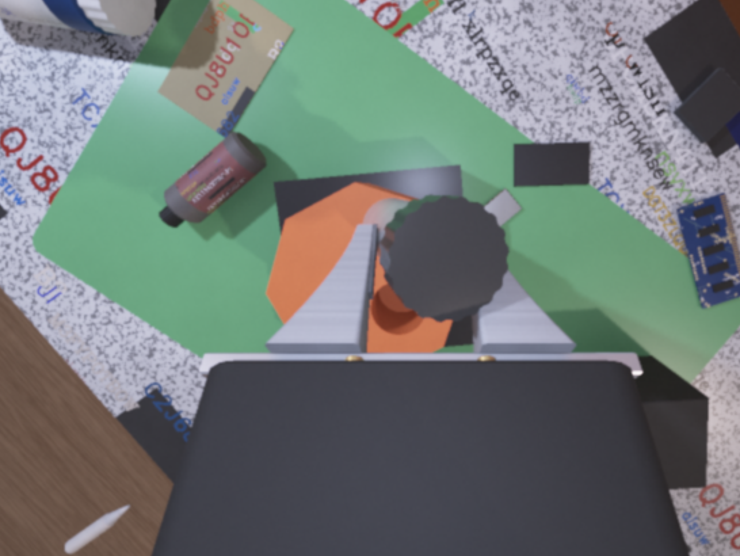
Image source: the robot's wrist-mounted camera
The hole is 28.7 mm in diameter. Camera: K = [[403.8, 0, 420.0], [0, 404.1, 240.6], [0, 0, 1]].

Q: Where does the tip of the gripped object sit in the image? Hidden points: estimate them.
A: (391, 227)
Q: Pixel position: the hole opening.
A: (398, 308)
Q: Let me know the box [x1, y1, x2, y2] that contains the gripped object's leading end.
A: [365, 200, 417, 253]
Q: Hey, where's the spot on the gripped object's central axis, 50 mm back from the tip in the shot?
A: (418, 242)
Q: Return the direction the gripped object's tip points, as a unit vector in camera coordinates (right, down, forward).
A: [-0.26, -0.14, 0.96]
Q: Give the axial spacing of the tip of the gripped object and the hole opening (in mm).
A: 13.1 mm
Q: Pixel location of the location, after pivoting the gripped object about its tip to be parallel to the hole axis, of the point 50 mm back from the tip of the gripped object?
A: (381, 242)
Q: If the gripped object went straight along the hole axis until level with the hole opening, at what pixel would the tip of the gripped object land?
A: (393, 224)
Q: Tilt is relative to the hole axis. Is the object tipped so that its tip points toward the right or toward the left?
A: Its tip points toward the left.
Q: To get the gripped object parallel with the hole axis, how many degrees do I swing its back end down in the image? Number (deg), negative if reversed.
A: 0
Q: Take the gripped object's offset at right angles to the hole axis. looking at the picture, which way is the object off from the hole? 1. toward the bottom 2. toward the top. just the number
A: 2
